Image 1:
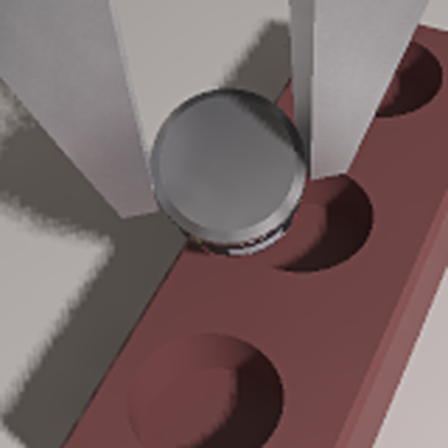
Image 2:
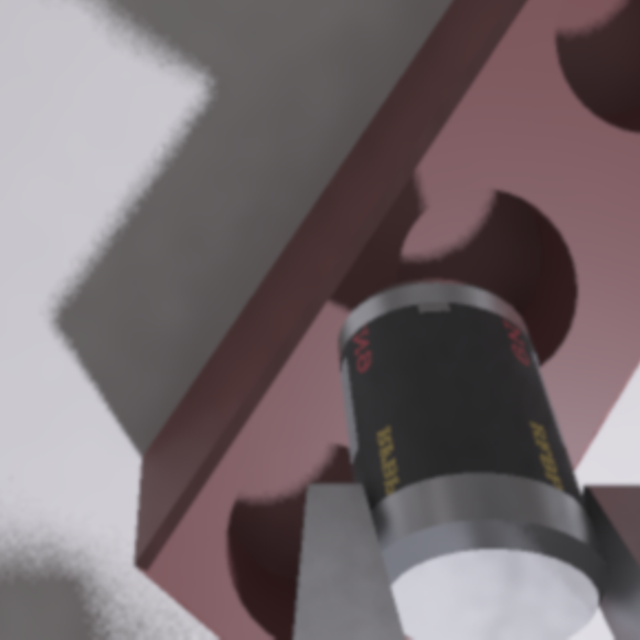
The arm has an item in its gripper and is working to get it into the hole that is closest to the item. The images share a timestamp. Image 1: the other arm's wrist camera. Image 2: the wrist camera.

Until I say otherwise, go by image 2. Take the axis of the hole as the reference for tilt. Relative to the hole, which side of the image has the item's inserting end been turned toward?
Right

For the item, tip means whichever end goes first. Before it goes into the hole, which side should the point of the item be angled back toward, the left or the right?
It should be angled back toward the left.

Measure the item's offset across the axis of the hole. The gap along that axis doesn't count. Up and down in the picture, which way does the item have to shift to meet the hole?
Up

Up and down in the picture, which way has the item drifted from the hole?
Down

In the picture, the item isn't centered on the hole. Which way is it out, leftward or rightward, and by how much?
Leftward, 15.3 mm

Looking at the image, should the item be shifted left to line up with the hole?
No

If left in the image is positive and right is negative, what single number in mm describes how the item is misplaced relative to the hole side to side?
+15.3 mm

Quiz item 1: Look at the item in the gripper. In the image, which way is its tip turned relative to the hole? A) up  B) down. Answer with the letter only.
A

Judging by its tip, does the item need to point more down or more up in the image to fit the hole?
down
